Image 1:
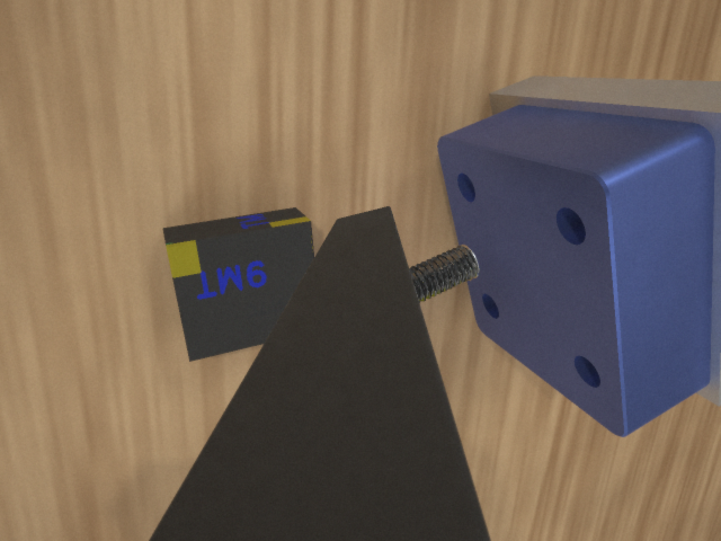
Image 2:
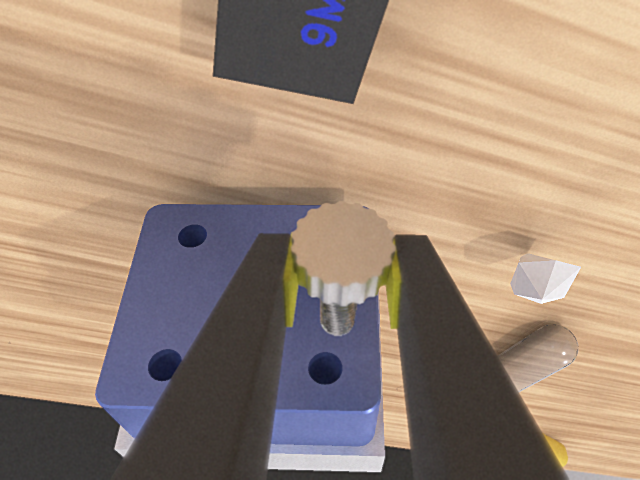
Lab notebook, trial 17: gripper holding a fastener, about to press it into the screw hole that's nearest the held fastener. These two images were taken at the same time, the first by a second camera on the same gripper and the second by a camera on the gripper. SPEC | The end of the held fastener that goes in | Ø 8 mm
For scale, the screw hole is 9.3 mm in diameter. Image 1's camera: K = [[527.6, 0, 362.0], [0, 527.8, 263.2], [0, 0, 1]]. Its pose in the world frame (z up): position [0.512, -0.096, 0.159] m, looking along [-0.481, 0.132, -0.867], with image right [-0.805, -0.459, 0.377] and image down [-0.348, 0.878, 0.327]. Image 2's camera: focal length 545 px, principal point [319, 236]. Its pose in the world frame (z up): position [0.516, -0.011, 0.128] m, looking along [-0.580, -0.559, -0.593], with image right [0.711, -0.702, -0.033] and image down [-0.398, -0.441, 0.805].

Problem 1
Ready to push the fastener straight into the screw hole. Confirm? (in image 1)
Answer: Not yet. Move the fastener 2.9 mm toward the bottom of the picture and 1.6 mm further from the camera. Then slide it straight in.
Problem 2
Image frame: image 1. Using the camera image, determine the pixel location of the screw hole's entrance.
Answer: [570, 226]
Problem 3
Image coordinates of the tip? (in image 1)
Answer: [469, 260]
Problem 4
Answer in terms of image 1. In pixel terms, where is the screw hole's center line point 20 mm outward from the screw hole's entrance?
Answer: [498, 261]
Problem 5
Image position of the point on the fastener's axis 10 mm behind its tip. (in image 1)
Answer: [429, 278]
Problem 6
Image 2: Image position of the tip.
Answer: [337, 320]
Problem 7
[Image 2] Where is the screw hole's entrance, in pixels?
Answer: [325, 368]
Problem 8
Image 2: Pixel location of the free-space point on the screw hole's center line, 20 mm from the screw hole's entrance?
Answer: [323, 334]
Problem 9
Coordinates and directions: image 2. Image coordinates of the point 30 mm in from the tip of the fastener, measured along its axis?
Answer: [342, 245]
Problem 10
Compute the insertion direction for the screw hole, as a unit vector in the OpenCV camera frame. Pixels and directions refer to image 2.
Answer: [0.03, 0.59, 0.80]
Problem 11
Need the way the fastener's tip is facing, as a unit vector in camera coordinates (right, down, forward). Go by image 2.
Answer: [-0.01, 0.59, 0.81]
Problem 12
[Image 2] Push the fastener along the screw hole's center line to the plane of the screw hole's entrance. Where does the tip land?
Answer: [337, 367]
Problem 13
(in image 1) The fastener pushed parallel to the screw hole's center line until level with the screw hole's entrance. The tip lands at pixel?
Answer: [568, 213]
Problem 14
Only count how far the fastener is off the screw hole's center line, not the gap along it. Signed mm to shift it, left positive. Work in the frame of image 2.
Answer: 3.3 mm
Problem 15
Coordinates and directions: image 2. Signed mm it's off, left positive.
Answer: -3.3 mm
